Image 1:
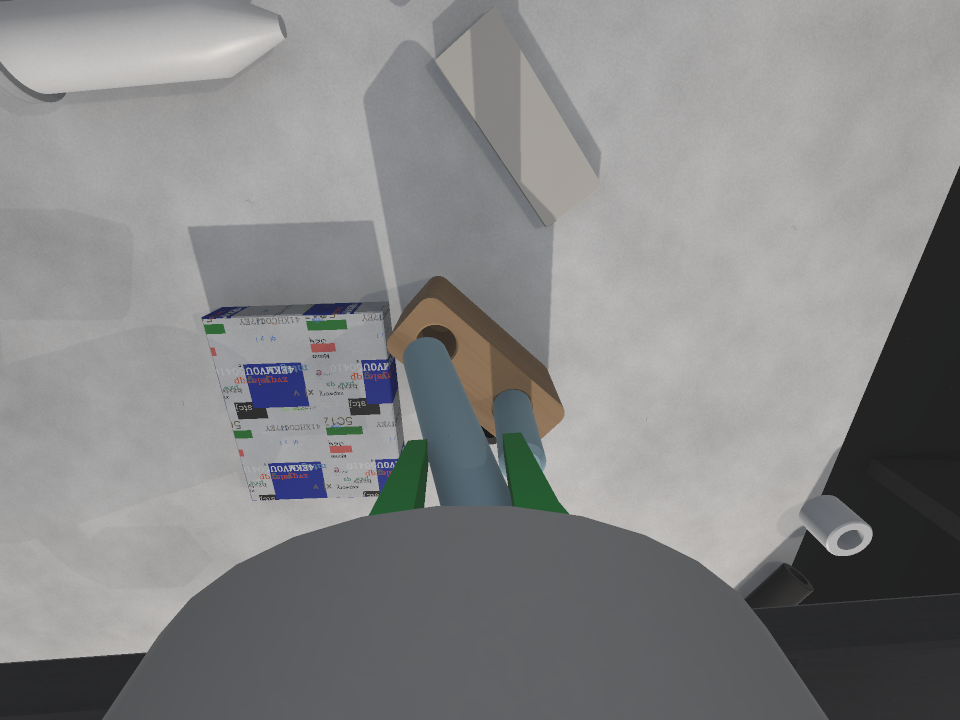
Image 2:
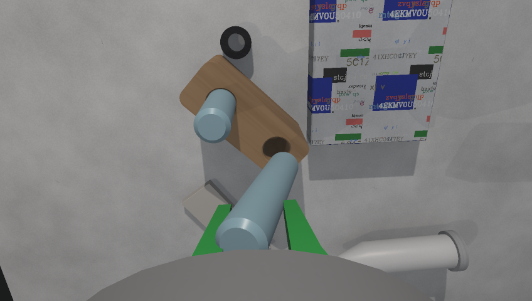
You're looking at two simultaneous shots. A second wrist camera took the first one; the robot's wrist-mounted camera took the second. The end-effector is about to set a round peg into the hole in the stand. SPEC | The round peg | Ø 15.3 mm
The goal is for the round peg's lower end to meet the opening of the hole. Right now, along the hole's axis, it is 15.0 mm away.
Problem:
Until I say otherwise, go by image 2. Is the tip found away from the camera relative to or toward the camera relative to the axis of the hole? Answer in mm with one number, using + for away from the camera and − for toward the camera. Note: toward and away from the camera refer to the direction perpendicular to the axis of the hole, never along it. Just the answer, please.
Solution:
+2.6
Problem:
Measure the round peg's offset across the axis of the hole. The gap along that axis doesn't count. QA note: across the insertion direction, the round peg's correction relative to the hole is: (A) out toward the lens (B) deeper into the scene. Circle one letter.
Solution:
A
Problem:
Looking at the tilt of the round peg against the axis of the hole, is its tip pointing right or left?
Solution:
right
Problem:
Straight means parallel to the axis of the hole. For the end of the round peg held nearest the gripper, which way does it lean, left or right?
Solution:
left
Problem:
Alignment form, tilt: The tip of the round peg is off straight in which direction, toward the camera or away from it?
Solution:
The tip is off straight by 12° away from the camera.
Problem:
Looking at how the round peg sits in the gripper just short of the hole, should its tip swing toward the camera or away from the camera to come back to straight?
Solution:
Its tip should swing 12° toward the camera.
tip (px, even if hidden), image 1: (424, 354)
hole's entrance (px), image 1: (435, 344)
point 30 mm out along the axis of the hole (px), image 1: (429, 377)
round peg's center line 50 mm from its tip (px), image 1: (458, 451)
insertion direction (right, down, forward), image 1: [-0.02, -0.38, 0.93]
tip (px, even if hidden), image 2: (284, 165)
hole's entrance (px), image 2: (276, 150)
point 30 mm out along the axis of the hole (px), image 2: (281, 175)
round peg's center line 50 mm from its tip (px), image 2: (262, 204)
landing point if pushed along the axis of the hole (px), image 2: (281, 153)
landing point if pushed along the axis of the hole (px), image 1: (428, 339)
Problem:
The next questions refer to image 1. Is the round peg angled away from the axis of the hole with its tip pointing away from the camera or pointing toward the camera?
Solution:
toward
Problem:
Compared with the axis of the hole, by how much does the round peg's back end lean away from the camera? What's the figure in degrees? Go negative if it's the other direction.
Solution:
+5
